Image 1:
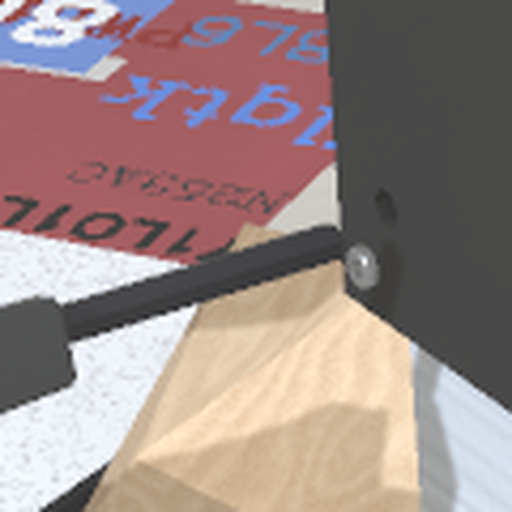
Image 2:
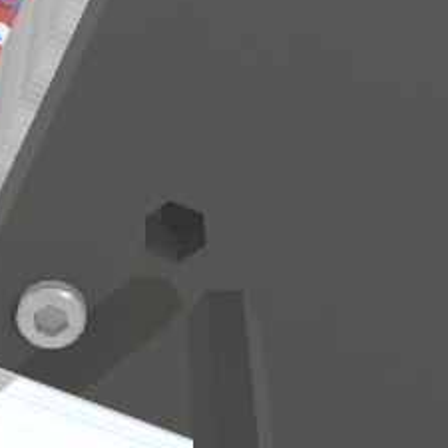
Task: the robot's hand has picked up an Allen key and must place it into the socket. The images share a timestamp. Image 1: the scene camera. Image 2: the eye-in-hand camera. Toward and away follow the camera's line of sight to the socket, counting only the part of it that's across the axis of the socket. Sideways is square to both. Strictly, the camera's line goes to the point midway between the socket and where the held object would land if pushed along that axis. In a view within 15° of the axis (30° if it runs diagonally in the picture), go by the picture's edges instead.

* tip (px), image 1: (335, 240)
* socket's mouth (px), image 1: (386, 208)
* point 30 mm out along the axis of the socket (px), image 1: (145, 283)
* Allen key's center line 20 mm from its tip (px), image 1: (172, 291)
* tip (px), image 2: (222, 315)
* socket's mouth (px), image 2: (173, 232)
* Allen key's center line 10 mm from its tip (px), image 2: (230, 405)
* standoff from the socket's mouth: 8.4 mm
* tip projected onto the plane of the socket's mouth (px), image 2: (217, 250)
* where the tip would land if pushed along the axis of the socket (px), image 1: (402, 219)

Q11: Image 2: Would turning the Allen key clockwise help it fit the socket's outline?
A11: Yes.

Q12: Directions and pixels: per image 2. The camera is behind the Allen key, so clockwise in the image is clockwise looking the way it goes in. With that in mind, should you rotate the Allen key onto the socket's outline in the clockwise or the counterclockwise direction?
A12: Rotate it in the clockwise direction.

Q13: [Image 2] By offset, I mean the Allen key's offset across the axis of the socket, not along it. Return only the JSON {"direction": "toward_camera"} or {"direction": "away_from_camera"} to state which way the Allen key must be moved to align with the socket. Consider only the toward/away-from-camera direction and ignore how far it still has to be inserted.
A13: {"direction": "toward_camera"}

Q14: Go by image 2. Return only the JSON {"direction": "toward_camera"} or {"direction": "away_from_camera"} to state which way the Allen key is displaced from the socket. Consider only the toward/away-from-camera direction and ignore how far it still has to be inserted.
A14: {"direction": "away_from_camera"}

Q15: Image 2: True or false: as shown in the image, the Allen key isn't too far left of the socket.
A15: True

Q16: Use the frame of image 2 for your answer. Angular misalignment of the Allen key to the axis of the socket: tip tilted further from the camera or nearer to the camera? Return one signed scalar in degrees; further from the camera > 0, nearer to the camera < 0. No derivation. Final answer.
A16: 0.0

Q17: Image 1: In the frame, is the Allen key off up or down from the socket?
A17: down

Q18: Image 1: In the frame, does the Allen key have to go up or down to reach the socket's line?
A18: It has to go up in the frame.
